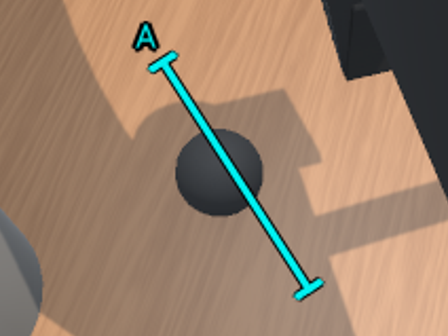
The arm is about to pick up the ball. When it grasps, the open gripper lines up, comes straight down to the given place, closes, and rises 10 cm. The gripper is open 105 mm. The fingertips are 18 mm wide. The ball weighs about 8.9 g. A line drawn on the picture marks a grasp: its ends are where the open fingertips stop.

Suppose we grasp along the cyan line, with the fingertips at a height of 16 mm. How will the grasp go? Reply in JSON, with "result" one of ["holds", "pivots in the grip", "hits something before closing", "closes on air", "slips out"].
{"result": "holds"}
